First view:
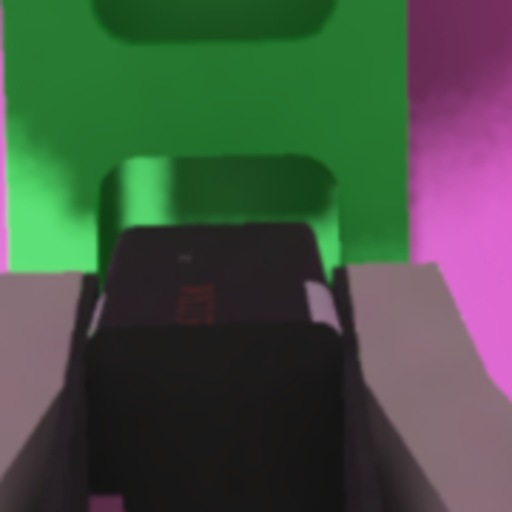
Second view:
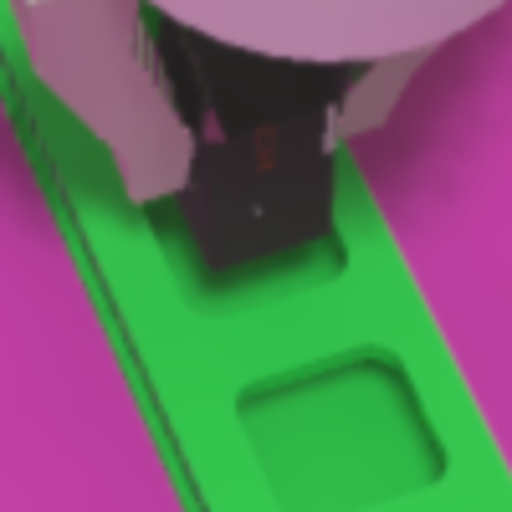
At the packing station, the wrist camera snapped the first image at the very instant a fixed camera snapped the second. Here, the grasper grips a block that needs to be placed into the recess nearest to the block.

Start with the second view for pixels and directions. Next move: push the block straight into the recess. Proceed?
Yes. It's lined up and straight, so slide it straight in.
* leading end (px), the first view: (219, 321)
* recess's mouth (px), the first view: (220, 276)
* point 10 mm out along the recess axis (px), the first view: (219, 300)
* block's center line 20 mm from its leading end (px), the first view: (217, 381)
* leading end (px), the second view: (249, 201)
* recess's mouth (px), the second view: (245, 232)
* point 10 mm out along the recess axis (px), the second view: (245, 200)
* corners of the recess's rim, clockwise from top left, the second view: (133, 192), (294, 141), (358, 273), (195, 326)
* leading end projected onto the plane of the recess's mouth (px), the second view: (249, 241)
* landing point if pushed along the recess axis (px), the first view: (220, 291)
